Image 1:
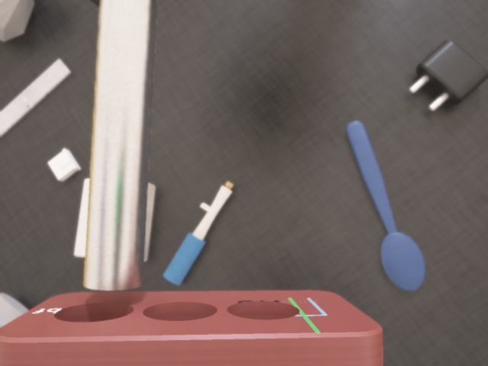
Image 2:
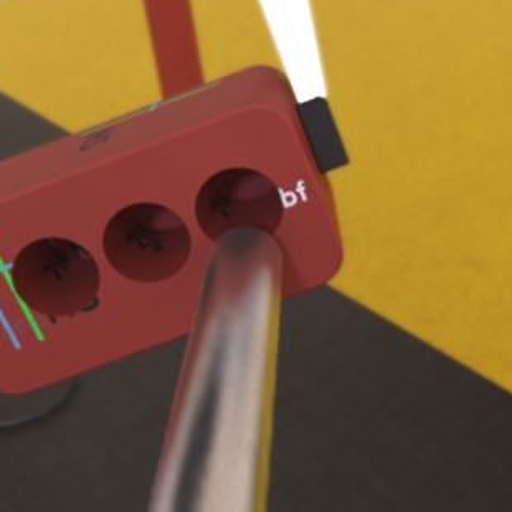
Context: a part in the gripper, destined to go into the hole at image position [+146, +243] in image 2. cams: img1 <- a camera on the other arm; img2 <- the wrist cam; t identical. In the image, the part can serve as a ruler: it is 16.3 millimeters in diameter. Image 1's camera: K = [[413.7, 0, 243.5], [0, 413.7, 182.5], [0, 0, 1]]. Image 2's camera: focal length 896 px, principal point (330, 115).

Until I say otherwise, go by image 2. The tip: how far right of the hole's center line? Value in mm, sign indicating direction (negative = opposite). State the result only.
22.1
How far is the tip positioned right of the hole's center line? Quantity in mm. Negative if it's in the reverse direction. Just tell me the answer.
22.1
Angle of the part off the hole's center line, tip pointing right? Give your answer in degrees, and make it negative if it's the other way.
2.1
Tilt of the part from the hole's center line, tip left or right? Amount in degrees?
Right, 2.1 degrees
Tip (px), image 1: (113, 283)
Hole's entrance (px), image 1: (180, 310)
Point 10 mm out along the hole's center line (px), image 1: (181, 272)
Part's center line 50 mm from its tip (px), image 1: (123, 110)
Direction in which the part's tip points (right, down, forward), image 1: [-0.04, 1.00, -0.04]
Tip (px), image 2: (245, 260)
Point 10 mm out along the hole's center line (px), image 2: (140, 263)
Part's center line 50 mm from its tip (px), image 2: (225, 393)
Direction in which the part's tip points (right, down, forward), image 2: [-0.02, -0.29, 0.96]
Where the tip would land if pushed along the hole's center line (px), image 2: (246, 250)
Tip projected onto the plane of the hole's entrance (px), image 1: (113, 302)
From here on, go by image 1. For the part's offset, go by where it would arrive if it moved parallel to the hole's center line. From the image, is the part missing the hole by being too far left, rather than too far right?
Yes
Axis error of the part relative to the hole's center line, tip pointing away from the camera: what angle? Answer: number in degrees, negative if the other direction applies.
1.1
